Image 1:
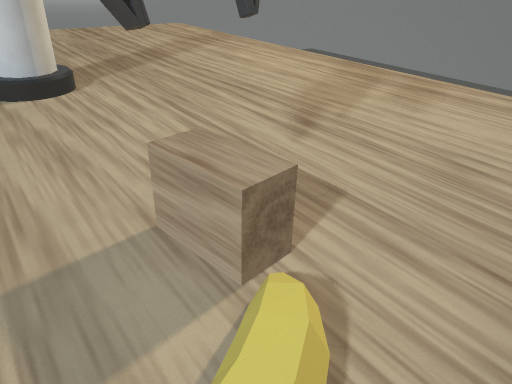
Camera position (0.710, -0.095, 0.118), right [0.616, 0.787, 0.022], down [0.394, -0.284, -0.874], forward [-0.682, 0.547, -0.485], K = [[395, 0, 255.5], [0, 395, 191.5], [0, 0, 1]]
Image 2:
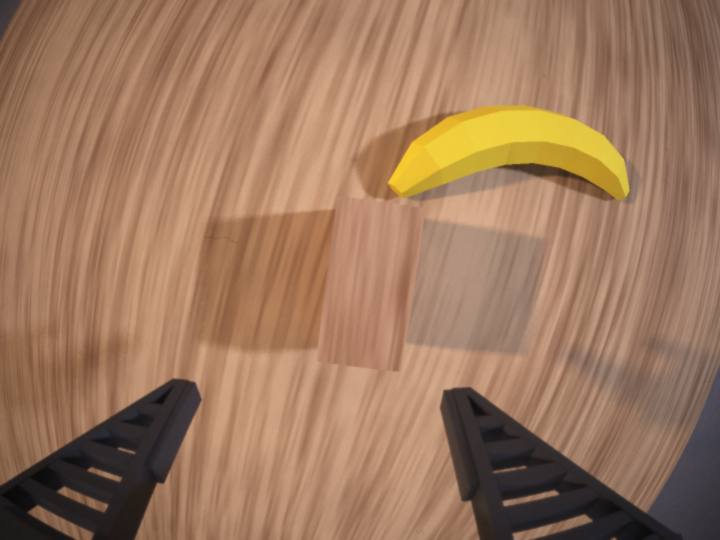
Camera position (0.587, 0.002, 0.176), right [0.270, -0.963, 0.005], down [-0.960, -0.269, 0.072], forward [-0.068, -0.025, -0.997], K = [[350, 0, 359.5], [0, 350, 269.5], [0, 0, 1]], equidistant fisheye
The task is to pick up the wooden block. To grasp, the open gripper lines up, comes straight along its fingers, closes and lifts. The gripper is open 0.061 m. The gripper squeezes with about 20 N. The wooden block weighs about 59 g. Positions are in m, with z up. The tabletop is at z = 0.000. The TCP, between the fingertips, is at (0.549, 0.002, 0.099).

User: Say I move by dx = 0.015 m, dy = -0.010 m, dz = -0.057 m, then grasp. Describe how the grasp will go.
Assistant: It's held firmly, and lifts cleanly.

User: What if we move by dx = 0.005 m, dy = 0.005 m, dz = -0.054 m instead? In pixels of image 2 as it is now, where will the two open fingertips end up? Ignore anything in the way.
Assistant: (246, 322) and (400, 325)

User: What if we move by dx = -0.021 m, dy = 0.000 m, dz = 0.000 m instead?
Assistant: (192, 453) and (413, 466)
